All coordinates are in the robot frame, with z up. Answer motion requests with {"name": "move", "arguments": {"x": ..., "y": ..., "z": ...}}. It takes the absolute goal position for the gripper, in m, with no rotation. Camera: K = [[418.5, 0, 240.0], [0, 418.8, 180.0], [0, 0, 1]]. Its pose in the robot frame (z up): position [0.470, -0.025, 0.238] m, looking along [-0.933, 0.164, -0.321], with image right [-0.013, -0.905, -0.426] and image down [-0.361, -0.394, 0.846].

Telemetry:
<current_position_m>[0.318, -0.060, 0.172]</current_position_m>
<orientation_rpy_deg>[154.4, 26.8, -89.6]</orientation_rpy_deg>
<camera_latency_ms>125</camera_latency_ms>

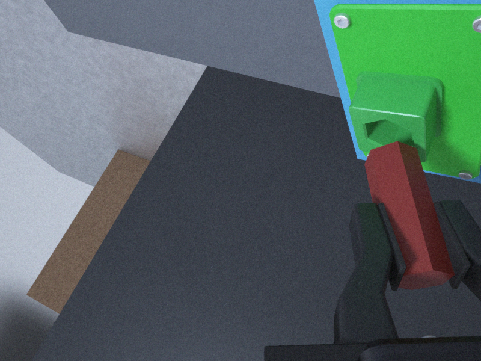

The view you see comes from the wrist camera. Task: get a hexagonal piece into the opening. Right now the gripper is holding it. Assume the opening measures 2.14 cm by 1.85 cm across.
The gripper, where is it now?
[0.318, -0.060, 0.172]
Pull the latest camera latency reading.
125 ms
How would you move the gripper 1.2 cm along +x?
{"name": "move", "arguments": {"x": 0.330, "y": -0.060, "z": 0.172}}
